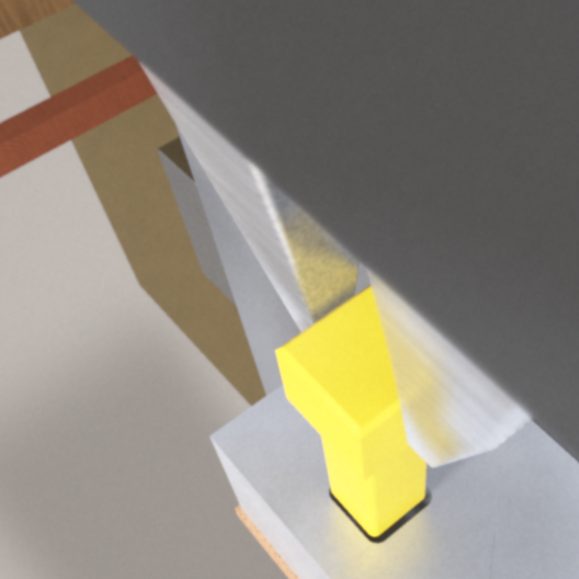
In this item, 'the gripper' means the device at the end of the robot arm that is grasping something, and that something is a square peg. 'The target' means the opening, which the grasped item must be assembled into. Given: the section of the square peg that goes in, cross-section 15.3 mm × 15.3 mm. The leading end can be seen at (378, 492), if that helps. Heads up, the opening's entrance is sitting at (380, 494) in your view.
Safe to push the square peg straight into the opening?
Yes. It's lined up and straight, so slide it straight in.
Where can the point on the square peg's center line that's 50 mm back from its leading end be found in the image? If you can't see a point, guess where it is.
(369, 369)
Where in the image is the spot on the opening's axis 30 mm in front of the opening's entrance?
(375, 428)
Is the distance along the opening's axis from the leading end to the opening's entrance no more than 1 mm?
Yes
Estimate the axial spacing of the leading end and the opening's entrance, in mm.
0 mm
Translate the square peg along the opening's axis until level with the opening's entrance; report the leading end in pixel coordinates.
(378, 492)
